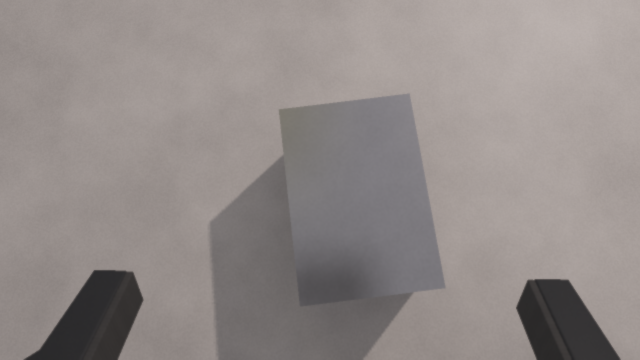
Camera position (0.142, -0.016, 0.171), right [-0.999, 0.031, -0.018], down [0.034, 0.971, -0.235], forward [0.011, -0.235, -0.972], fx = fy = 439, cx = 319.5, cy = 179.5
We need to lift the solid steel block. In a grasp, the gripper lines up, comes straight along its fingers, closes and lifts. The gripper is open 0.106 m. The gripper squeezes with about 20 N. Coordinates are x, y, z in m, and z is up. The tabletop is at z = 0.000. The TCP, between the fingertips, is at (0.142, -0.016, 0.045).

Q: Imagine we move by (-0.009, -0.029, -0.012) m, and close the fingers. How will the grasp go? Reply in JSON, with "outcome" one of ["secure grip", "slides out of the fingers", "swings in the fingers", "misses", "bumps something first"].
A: {"outcome": "secure grip"}

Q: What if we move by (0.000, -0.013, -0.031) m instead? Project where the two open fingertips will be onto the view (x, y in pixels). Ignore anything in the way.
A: (178, 247) and (477, 253)

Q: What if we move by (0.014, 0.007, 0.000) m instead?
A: (86, 313) and (472, 322)
